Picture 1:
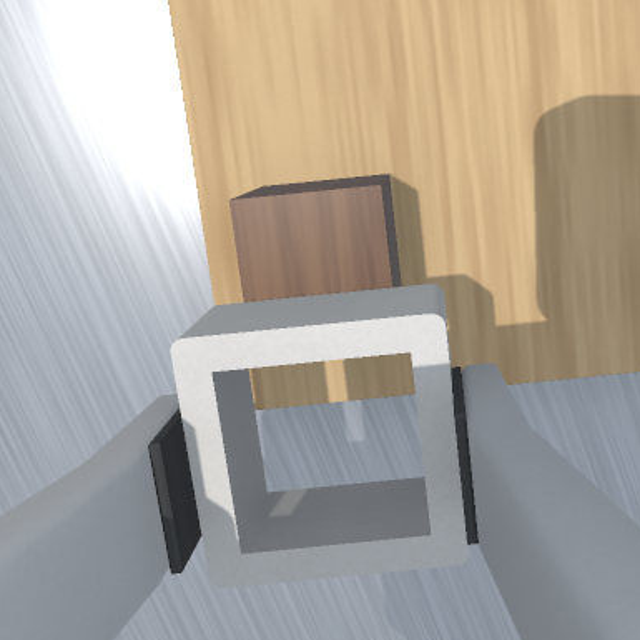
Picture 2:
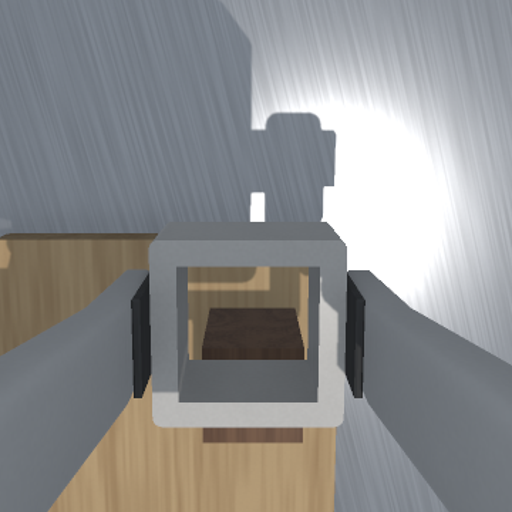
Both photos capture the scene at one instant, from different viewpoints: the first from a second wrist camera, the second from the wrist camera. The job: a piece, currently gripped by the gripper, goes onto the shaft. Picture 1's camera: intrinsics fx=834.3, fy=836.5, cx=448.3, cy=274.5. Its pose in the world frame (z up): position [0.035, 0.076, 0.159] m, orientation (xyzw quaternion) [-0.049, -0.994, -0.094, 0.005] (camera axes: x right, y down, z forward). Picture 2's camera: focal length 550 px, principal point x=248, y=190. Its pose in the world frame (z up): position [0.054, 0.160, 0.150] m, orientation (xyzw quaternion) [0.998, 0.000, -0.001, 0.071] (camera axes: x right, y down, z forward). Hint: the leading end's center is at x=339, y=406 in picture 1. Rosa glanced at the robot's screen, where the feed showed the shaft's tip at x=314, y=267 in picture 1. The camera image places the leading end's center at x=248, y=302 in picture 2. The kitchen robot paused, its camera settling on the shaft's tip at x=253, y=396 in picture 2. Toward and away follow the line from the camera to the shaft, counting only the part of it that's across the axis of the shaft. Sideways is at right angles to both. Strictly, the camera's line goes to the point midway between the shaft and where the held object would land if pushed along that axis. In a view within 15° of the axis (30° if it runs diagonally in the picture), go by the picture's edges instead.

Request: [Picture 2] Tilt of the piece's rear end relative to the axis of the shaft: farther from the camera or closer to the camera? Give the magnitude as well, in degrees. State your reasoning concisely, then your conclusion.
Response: Leading end at x=248, y=302
10 mm back along its center line: x=248, y=318
If it were straight, that would be at x=248, y=319
The difference has a component of 0.7 px closer to the camera
At about 4.74 px/mm, that's 0.7 / 4.74 = 0.1 mm
Its rear end leans asin(0.1 / 10) = 1° that way, so its leading end points farther from the camera
Answer: 1 deg closer

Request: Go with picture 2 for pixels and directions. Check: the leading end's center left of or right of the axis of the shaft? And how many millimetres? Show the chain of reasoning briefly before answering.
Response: Leading end at x=248, y=302, shaft at x=253, y=396
Gap along the axis ≈ 0.5 mm
Pushed straight on, it lands at x=248, y=301
Its miss has a component of 4.6 px left
Scale that way ≈ 4.47 px/mm
Offset = 4.6 / 4.47 = 1.0 mm
Answer: 1.0 mm left

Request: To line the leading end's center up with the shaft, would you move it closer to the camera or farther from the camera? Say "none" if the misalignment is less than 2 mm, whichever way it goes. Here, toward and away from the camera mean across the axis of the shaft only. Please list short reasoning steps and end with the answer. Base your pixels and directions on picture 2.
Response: Picture 2: leading end at x=248, y=302, shaft at x=253, y=396
Picture 1: leading end at x=339, y=406, shaft at x=314, y=267
Let g be the gap along the axis, d the offset away from picture 2's camera, and s the offset to the right in picture 2
s ≈ -1.0 mm
In picture 2 it looks -19.3 mm out along the axis: 0.48 g + 0.88 d + 0.01 s = -19.3
In picture 1 it looks 14.9 mm out along the axis: 0.22 g - 0.7 d + 0.68 s = 14.9
Solving: g = 0.4 mm, d = -22.1 mm
Answer: farther

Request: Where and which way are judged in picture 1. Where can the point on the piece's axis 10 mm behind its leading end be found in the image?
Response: x=331, y=430

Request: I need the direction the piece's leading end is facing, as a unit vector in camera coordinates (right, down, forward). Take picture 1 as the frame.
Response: [-0.02, -0.20, 0.98]

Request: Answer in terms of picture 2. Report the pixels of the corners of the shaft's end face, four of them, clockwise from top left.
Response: x=201, y=348, x=304, y=348, x=303, y=443, x=203, y=443

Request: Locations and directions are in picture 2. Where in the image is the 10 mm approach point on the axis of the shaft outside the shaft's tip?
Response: x=253, y=420

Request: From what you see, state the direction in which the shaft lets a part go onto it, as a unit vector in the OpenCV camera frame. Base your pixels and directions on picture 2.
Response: [0.00, -0.14, 0.99]

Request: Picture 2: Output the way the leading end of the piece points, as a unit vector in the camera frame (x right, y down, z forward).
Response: [0.00, -0.13, 0.99]

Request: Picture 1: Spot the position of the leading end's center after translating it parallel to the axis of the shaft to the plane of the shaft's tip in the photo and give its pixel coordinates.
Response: x=339, y=405

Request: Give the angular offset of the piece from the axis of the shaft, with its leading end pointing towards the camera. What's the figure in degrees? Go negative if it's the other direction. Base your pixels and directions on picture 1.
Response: +1

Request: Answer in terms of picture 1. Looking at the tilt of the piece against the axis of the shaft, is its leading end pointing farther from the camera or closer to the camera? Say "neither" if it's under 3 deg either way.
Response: neither

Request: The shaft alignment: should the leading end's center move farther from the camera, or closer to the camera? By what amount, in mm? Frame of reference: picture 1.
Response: 18.3 mm closer

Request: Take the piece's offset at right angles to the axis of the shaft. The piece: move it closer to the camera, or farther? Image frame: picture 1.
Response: Closer
